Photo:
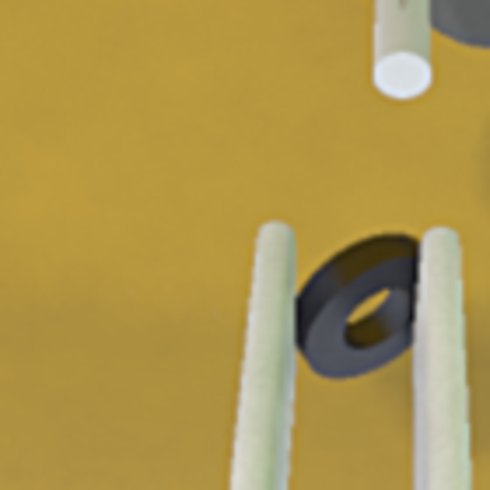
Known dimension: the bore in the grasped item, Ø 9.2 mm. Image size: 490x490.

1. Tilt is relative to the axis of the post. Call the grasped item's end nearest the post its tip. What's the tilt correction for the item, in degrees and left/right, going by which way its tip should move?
32° right

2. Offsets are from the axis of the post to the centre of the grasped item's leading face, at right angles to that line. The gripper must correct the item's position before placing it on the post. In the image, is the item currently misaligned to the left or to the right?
To the left

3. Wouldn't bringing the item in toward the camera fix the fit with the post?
Yes
